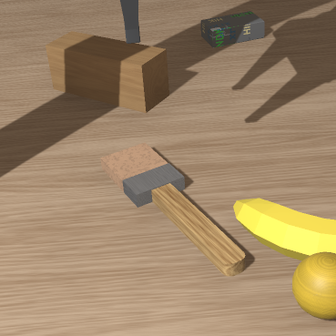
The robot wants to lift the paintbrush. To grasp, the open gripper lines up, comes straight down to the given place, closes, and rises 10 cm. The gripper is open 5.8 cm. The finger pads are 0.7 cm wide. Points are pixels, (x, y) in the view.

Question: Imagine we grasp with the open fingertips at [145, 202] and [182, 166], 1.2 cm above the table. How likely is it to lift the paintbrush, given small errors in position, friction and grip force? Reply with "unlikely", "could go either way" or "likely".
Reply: could go either way
